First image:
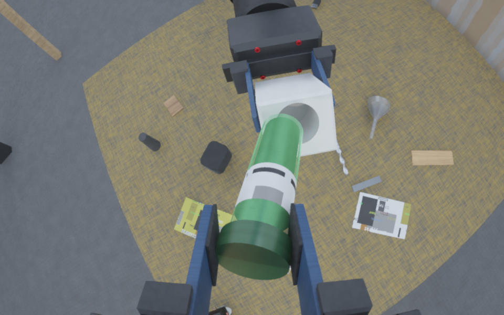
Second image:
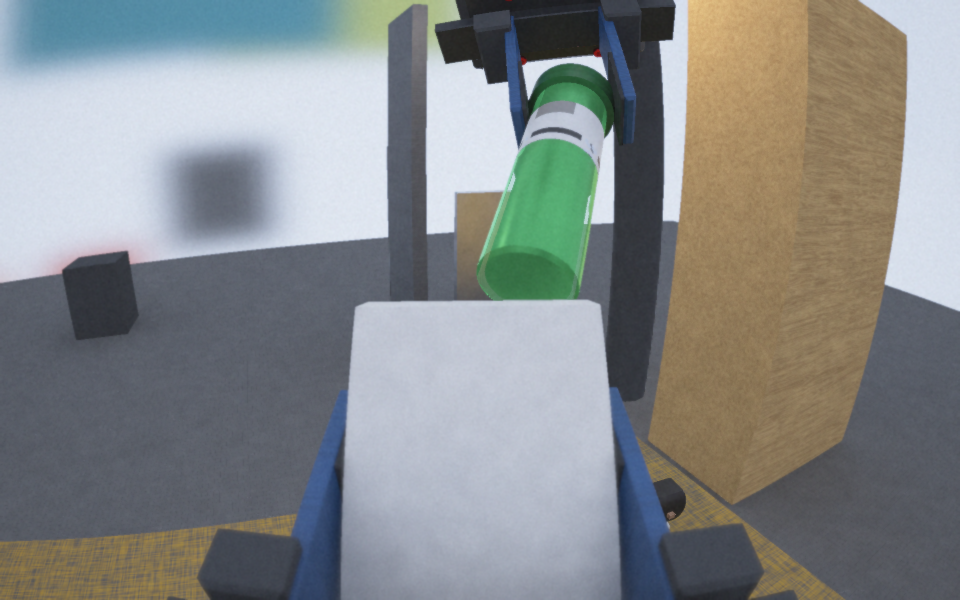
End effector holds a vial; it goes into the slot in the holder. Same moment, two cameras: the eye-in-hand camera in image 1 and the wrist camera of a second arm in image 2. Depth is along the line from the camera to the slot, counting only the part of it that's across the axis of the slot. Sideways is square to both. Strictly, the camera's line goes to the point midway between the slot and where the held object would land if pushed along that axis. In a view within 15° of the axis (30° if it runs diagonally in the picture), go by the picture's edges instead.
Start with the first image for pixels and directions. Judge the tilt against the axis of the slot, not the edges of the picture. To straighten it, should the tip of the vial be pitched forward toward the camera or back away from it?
The tip should be pitched back away from the camera.
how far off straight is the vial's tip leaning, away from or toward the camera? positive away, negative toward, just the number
-9°
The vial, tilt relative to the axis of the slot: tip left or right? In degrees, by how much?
17° right
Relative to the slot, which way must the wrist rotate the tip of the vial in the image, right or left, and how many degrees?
Left, 17 degrees
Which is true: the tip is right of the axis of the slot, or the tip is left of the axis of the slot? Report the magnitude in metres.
0.0104 m left
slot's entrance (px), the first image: (297, 124)
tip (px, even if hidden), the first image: (282, 130)
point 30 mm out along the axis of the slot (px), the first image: (305, 142)
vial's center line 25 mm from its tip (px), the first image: (276, 156)
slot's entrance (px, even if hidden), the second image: (481, 330)
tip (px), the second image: (526, 285)
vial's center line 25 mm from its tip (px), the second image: (544, 216)
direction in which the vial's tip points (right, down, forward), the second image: [-0.25, 0.77, -0.59]
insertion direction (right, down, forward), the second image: [0.01, 0.91, -0.42]
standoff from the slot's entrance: 0.0107 m
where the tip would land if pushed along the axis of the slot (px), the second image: (528, 327)
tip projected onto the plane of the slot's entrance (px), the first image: (280, 124)
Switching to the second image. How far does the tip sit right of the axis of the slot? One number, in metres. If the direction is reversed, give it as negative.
0.0110
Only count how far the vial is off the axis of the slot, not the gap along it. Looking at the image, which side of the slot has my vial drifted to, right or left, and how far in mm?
Right, 11.0 mm
